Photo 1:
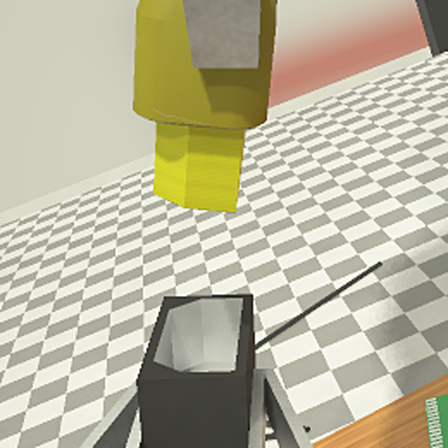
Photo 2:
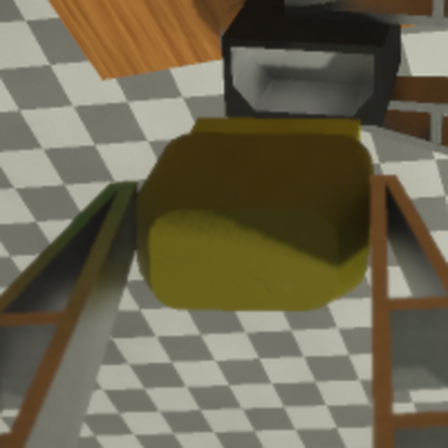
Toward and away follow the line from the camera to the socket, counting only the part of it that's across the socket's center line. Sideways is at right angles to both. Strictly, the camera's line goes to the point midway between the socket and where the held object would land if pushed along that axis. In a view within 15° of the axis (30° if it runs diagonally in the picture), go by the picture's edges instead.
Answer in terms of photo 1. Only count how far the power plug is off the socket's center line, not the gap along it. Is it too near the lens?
Yes

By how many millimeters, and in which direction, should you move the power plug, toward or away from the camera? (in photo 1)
2.3 mm away from the camera

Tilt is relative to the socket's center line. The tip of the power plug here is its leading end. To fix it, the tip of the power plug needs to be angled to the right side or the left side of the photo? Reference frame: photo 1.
It needs to be angled to the right side.

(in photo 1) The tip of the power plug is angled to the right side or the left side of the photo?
It is angled to the left side.

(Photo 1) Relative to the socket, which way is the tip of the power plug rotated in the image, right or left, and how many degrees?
Left, 7 degrees

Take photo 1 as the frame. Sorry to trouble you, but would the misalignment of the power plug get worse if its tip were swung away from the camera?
Yes

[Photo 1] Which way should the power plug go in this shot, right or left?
It should go left.

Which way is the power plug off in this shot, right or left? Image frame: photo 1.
It's off to the right.

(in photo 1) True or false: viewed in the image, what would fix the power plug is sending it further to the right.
False
